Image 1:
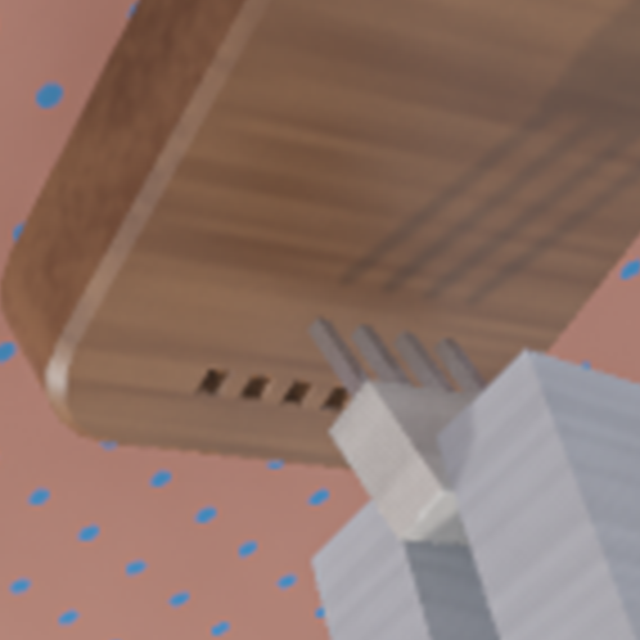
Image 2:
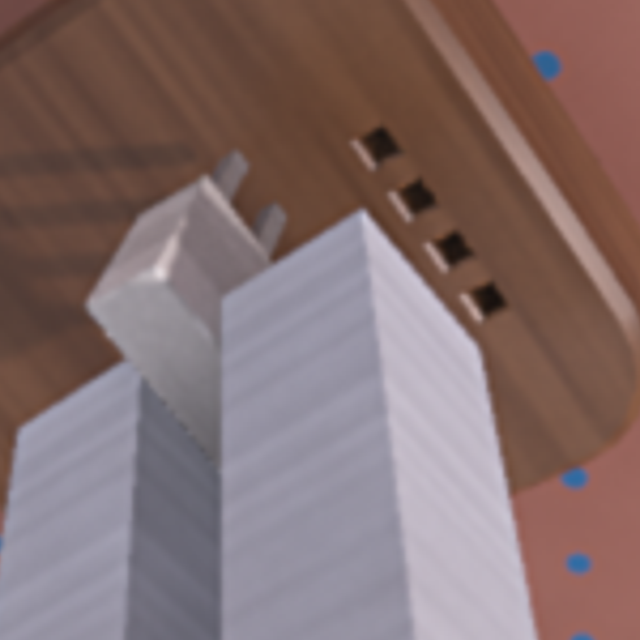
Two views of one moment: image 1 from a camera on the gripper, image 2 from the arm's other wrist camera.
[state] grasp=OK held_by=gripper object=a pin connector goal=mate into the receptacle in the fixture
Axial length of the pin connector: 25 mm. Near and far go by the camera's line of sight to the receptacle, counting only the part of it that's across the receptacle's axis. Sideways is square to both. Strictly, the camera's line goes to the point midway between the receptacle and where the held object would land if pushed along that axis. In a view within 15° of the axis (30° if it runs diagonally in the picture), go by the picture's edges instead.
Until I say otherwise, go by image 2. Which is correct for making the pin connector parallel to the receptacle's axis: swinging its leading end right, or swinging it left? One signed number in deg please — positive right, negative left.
1
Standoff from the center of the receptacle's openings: 0.2 cm
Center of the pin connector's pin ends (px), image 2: (292, 239)
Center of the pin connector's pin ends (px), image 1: (382, 335)
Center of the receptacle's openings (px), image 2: (433, 225)
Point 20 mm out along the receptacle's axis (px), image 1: (377, 537)
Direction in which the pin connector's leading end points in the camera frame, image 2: [0.20, -0.54, 0.82]
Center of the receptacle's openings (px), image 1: (278, 391)
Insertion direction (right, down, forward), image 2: [0.23, -0.56, 0.80]
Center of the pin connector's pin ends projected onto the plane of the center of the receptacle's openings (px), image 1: (371, 321)
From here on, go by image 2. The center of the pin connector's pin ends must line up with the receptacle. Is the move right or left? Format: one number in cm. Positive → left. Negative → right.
-1.0
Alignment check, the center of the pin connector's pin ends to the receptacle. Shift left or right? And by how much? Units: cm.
1.0 cm right
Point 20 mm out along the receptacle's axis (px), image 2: (386, 364)
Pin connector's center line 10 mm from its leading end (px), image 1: (433, 407)
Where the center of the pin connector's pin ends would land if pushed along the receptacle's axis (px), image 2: (298, 226)
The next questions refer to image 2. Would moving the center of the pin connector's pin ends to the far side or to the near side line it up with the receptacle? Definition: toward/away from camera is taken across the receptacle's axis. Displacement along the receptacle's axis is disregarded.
Near side
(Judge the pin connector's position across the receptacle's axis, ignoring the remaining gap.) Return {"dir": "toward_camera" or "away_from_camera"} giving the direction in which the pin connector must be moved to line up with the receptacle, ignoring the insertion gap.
{"dir": "toward_camera"}
